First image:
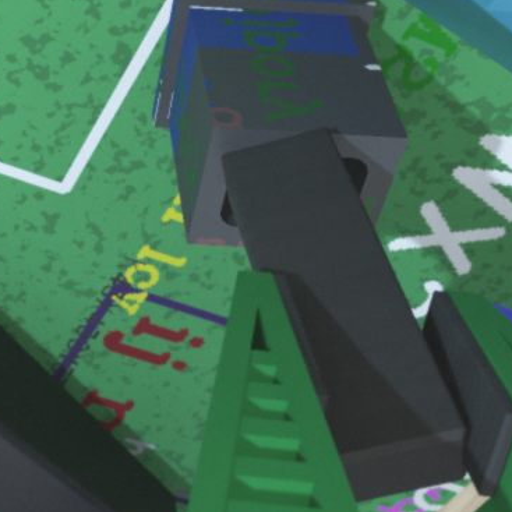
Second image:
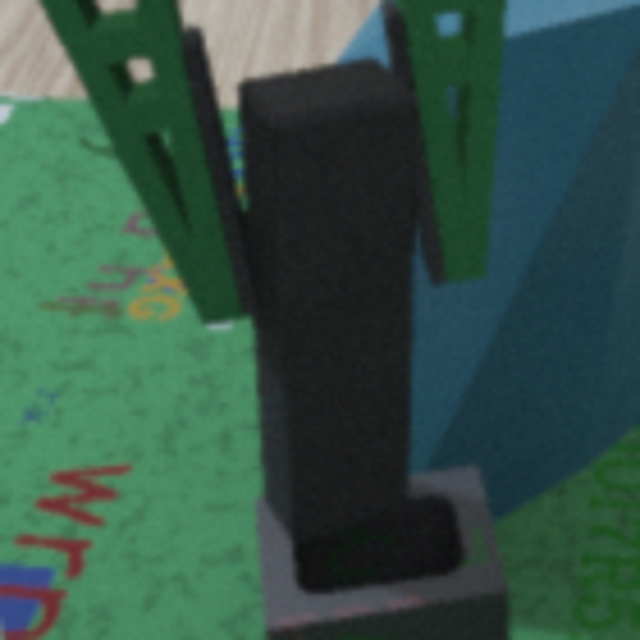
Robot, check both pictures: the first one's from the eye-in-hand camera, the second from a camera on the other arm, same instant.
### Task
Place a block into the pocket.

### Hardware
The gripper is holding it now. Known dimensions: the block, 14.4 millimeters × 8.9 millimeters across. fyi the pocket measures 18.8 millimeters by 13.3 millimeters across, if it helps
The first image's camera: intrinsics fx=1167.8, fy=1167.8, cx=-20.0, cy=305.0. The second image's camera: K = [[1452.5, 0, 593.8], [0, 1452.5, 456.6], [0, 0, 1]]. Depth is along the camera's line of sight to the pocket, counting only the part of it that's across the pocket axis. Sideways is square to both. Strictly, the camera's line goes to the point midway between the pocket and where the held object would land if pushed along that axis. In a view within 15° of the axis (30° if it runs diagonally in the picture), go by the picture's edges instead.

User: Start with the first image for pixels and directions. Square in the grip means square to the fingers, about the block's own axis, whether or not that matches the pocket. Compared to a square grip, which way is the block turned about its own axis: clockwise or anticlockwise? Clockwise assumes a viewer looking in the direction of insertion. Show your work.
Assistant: Across its tip, its midline runs from (228, 174) to (324, 149)
Square in the fingers, that would run from (229, 162) to (322, 162)
So it's rolled about 19° anticlockwise
Answer: Anticlockwise
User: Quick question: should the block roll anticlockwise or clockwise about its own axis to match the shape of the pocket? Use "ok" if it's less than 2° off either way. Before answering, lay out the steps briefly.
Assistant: Across its tip, its midline runs from (228, 174) to (324, 149)
Matched to the pocket, that would run from (229, 162) to (322, 162)
So it's rolled about 19° anticlockwise
Answer: Clockwise
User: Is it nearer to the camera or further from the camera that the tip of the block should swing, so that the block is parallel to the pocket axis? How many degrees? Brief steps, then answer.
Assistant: If it were straight, the block would be seen about 39° from end-on
It's seen about 41° from end-on
Its back end leans 41 - 39 = 2° further from the camera, so its tip points nearer to the camera
Answer: 2° further
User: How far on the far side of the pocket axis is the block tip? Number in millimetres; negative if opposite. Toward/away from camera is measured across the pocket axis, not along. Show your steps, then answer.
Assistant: The first image: tip at (276, 162), pocket at (292, 193)
The second image: tip at (337, 506), pocket at (377, 542)
Let g be the gap along the axis, d the offset away from the first image's camera, and s the offset to the right in the first image
s ≈ -1.1 mm
In the first image it looks -4.7 mm out along the axis: 0.65 g + 0.76 d = -4.7
In the second image it looks 4.8 mm out along the axis: 0.71 g - 0.64 d + 0.3 s = 4.8
Solving: g = 0.9 mm, d = -7.0 mm
Answer: -7.0
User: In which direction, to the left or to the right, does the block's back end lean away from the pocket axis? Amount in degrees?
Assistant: 5° right
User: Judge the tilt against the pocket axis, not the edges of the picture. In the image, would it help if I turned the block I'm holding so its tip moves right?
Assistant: Yes
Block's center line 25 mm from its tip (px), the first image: (326, 289)
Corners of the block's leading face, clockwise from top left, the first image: (225, 153), (321, 128), (326, 170), (232, 194)
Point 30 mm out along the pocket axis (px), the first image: (333, 347)
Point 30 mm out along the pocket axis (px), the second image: (350, 329)
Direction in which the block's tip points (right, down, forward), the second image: [-0.10, 0.75, 0.66]
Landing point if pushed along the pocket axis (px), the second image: (338, 512)
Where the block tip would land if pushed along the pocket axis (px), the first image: (275, 157)
